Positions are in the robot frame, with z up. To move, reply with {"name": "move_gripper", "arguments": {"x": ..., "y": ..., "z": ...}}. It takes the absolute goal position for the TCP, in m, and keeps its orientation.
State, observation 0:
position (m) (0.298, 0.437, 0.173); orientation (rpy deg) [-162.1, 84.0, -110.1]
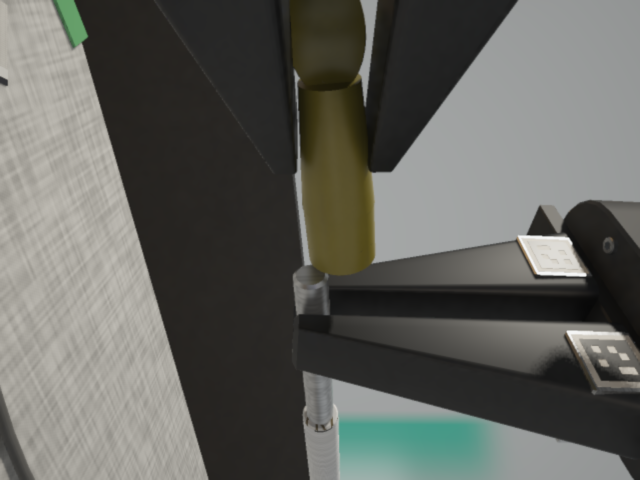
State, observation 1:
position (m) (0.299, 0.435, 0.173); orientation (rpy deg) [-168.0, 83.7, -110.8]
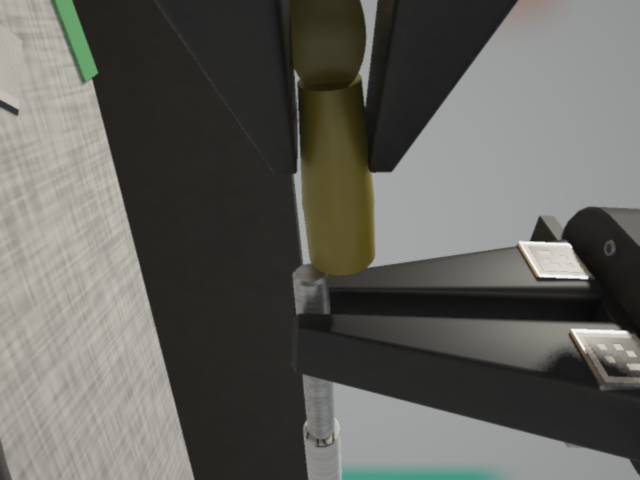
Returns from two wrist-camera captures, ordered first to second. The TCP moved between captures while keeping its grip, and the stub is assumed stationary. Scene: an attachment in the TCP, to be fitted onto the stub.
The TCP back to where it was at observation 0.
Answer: {"name": "move_gripper", "arguments": {"x": 0.298, "y": 0.437, "z": 0.173}}
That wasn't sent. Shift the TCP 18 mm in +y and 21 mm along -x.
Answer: {"name": "move_gripper", "arguments": {"x": 0.278, "y": 0.453, "z": 0.173}}
